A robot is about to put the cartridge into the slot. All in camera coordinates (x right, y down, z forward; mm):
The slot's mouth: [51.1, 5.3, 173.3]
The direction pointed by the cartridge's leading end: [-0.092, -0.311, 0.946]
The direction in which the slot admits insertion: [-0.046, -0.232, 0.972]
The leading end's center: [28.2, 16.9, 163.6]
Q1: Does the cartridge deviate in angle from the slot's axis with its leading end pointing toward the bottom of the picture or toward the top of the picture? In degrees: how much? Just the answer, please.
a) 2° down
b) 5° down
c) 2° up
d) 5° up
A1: d
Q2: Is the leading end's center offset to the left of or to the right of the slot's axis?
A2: Left
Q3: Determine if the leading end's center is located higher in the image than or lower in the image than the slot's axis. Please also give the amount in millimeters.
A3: 9.0 mm lower
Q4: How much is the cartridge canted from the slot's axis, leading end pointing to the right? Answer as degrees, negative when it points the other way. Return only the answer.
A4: -3
